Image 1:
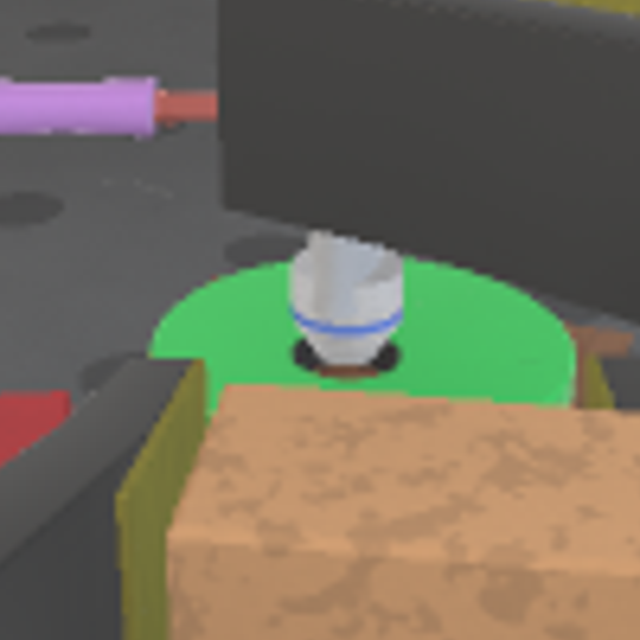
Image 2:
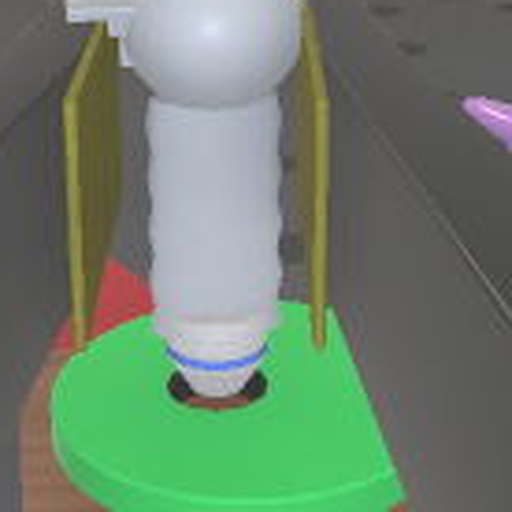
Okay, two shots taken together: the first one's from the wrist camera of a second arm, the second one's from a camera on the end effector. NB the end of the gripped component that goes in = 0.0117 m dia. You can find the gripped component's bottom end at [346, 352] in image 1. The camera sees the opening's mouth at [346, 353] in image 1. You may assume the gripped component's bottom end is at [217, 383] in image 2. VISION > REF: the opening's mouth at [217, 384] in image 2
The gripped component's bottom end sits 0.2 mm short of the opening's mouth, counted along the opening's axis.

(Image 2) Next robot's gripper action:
It's lined up and straight, so guide it straight in.
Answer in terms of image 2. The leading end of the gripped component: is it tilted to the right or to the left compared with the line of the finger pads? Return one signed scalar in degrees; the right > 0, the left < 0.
0
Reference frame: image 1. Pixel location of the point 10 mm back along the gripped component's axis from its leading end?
[348, 268]
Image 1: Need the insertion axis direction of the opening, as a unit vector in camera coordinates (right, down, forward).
[-0.05, 0.87, 0.50]
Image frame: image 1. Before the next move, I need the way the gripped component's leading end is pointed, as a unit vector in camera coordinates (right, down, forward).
[-0.05, 0.87, 0.50]
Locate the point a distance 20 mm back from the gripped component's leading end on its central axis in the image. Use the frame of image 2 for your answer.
[215, 226]
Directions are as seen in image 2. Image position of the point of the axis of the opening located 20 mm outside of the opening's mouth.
[215, 227]
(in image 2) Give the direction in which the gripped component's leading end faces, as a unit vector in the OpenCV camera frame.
[0.00, 0.96, 0.28]
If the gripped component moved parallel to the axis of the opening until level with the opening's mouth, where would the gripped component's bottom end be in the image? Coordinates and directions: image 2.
[217, 384]
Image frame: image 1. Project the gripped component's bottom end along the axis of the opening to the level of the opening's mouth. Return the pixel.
[346, 353]
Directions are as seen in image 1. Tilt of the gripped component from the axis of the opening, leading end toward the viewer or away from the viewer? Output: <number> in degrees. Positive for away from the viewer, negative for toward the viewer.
0
